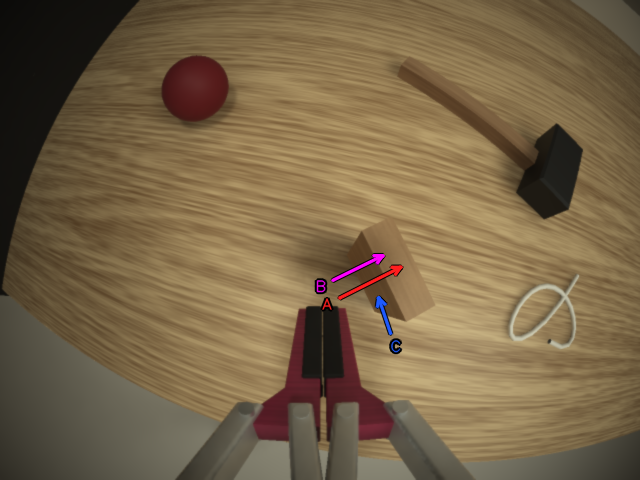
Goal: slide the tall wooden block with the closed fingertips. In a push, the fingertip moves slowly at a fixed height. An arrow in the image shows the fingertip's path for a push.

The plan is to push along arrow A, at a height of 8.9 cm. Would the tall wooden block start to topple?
Yes.
